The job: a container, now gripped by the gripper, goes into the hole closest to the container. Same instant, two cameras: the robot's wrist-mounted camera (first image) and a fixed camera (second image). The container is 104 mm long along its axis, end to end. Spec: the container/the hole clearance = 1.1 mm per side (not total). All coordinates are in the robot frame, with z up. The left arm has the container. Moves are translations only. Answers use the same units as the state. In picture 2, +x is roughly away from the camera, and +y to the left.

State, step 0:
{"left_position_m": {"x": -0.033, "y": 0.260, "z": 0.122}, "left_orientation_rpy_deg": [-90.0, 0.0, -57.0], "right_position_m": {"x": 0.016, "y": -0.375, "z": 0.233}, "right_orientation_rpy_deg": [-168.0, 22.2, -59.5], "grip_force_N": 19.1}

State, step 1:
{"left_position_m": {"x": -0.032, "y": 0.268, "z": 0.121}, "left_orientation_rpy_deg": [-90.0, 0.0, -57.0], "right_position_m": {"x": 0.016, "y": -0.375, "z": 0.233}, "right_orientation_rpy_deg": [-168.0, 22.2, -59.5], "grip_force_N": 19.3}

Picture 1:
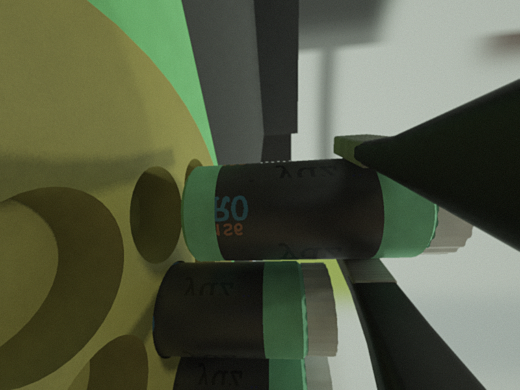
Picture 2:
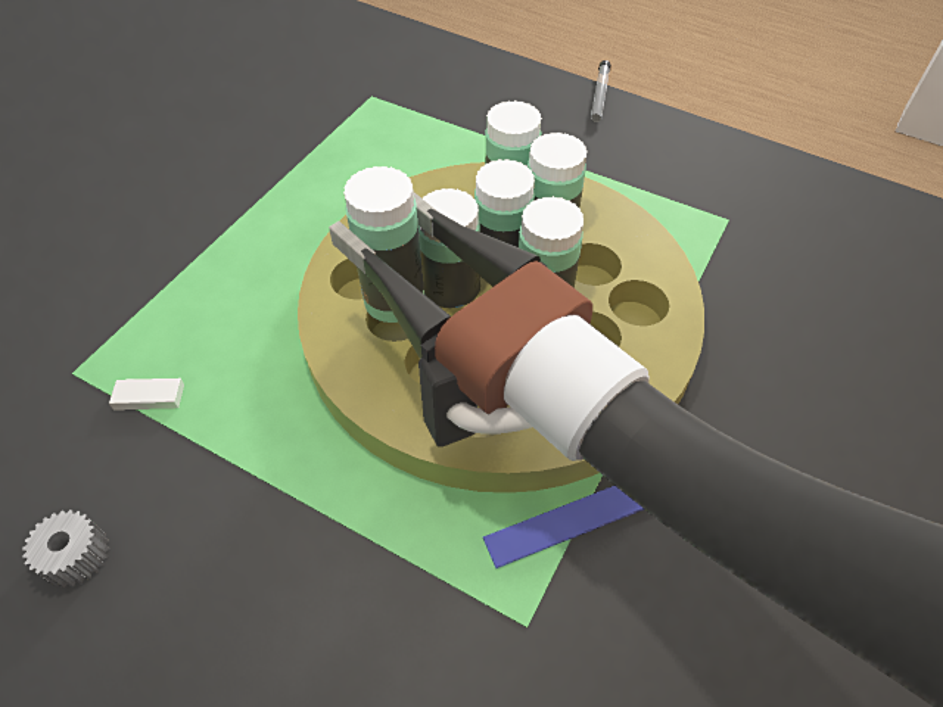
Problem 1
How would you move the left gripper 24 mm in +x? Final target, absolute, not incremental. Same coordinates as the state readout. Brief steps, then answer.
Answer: Now at {"x": -0.032, "y": 0.268, "z": 0.121}
Move by {"x": 0.024, "y": 0.000, "z": 0.000}
x: -0.032 + 0.024 = -0.008
y: 0.268 + 0.000 = 0.268
z: 0.121 + 0.000 = 0.121
=> {"x": -0.008, "y": 0.268, "z": 0.121}

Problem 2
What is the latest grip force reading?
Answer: 19.3 N
